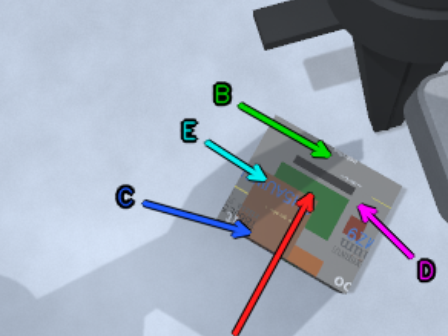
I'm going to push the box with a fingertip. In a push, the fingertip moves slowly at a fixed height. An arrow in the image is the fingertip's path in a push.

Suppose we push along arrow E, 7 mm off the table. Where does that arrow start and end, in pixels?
From [207, 142] to [263, 178]

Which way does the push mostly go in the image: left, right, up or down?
right

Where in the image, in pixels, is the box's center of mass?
[306, 204]

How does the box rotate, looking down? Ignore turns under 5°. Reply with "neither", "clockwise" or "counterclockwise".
neither
